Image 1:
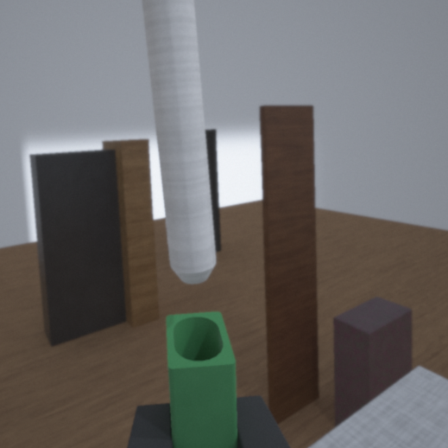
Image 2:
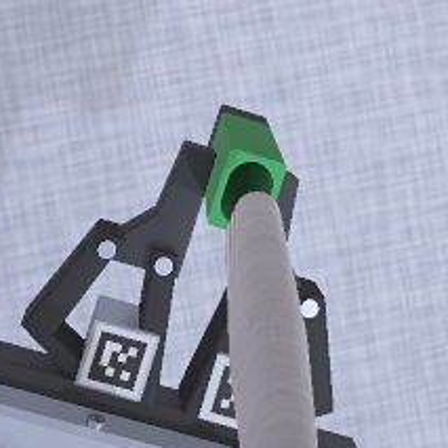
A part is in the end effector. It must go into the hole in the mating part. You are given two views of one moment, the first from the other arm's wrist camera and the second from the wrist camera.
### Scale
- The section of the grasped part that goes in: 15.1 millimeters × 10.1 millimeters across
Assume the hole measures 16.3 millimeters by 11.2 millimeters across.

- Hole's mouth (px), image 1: (197, 336)
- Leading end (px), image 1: (194, 274)
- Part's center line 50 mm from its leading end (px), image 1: (172, 47)
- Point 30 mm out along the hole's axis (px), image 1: (192, 214)
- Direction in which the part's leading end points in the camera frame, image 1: [0.10, 0.98, 0.17]
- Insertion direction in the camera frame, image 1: [0.05, 0.99, 0.16]
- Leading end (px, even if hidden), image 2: (252, 218)
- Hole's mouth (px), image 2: (247, 194)
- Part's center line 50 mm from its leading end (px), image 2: (264, 325)
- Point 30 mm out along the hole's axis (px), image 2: (259, 243)
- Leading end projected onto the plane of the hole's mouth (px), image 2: (246, 194)
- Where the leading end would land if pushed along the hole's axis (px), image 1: (196, 337)

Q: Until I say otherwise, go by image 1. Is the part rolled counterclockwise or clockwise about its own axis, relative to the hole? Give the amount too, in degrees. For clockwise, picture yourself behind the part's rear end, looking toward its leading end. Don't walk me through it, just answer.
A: Clockwise, 2°
